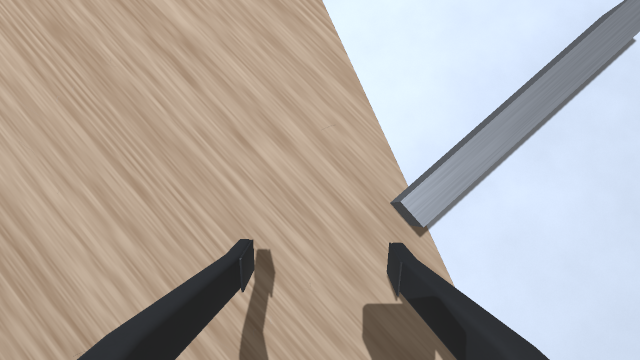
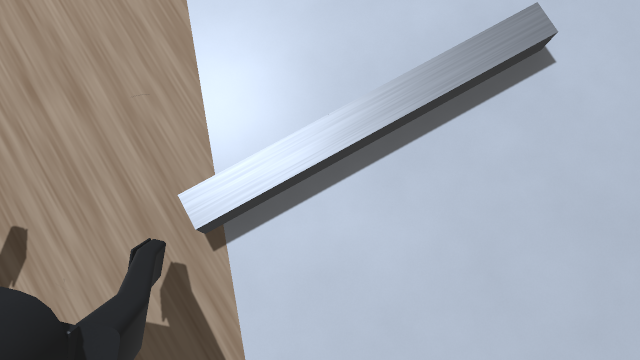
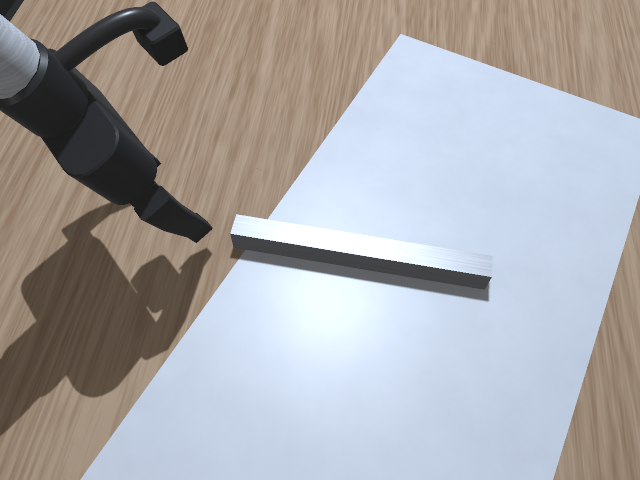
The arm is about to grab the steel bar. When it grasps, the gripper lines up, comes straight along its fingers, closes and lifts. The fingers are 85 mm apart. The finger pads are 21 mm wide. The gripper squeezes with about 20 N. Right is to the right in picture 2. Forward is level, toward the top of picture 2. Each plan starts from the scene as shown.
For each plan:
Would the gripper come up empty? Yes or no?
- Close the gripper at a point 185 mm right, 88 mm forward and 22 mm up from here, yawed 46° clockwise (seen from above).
Yes
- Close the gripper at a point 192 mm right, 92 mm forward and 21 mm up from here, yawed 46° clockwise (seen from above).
Yes
